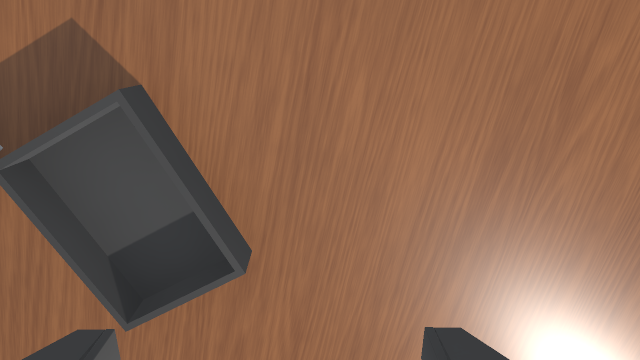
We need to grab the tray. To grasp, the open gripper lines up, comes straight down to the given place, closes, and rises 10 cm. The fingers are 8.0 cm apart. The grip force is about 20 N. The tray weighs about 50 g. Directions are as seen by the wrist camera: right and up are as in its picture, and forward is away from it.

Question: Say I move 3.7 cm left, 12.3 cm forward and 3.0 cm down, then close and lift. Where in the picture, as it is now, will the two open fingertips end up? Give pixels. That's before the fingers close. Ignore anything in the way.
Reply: (165, 305) and (303, 305)

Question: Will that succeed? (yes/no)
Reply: no
